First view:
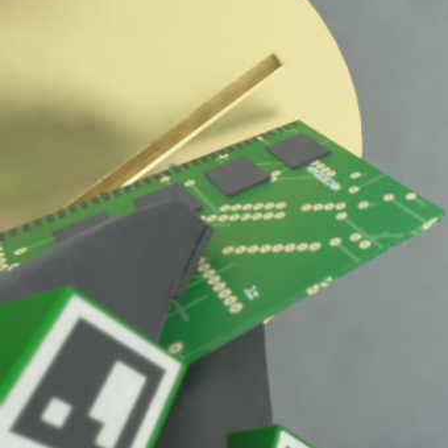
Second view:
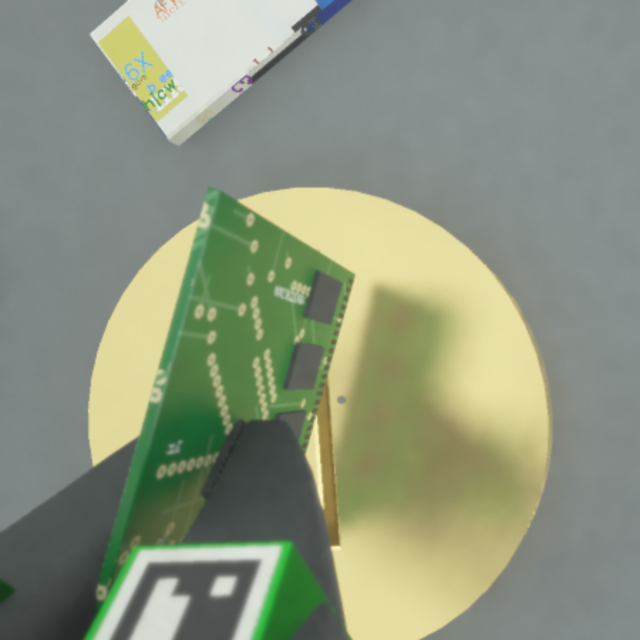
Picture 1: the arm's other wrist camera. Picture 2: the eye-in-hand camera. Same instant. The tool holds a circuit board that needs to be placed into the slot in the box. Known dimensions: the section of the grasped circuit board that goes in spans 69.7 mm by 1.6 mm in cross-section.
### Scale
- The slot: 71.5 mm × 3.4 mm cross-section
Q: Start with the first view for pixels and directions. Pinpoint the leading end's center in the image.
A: (151, 178)
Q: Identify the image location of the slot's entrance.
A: (156, 151)
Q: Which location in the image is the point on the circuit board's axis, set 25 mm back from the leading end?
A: (190, 223)
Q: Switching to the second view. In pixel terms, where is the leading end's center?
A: (311, 421)
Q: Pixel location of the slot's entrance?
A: (321, 400)
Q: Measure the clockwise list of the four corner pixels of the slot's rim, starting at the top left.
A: (303, 252), (317, 251), (338, 547), (325, 547)
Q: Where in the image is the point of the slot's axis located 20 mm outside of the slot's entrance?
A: (275, 405)
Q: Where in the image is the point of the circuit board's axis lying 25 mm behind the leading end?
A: (263, 430)
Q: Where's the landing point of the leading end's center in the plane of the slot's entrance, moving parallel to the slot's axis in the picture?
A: (329, 418)
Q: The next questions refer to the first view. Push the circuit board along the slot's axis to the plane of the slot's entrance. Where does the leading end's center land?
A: (145, 168)
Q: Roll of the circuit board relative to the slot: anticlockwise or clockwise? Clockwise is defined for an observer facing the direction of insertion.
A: clockwise
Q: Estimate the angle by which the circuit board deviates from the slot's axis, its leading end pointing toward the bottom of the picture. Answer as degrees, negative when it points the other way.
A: -6
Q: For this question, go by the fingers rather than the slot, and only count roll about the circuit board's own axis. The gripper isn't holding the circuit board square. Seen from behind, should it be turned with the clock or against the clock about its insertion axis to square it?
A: It should be turned against the clock.
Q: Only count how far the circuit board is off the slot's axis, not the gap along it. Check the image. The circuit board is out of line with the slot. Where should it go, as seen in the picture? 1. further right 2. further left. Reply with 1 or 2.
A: 1
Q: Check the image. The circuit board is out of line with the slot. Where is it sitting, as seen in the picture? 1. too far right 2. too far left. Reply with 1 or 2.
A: 2
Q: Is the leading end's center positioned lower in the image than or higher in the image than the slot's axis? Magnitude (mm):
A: 3.5 mm lower
